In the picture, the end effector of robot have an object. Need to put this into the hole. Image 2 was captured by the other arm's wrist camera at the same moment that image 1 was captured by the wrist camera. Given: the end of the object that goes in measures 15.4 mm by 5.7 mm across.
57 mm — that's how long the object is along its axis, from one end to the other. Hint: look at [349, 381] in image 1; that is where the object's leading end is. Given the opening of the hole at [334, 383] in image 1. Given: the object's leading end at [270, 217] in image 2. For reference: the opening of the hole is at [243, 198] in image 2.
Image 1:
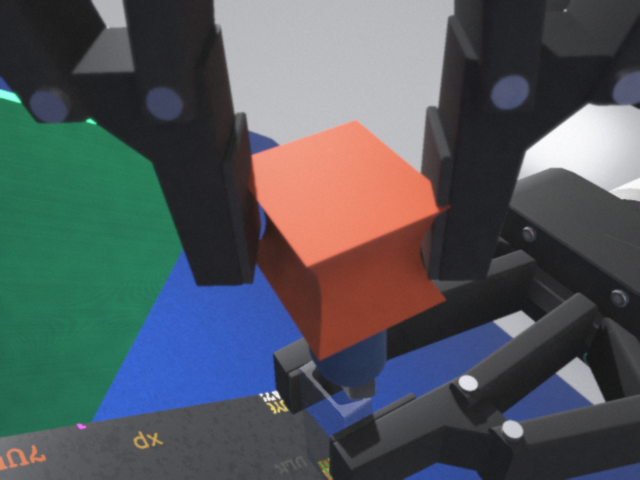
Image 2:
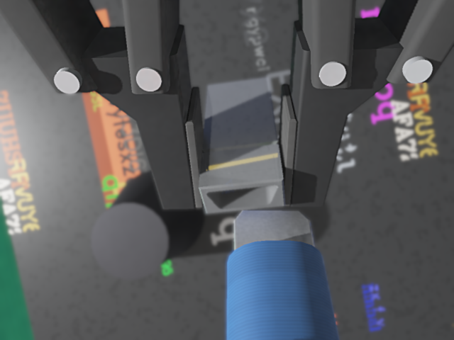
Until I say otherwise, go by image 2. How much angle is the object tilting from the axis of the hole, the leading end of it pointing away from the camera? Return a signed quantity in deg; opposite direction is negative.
-2
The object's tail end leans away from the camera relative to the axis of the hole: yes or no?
yes
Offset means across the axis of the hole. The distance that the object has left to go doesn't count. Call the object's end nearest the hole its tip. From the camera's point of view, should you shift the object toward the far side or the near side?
The far side
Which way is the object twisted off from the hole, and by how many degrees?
Clockwise, 9°
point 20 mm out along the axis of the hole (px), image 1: [332, 330]
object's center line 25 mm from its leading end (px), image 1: [344, 310]
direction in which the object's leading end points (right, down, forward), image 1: [0.07, 0.74, 0.66]
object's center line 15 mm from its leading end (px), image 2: [276, 282]
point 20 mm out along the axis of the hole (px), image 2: [245, 275]
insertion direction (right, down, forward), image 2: [0.01, -0.67, 0.74]
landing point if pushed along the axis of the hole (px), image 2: [267, 194]
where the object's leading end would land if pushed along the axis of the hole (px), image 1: [349, 398]
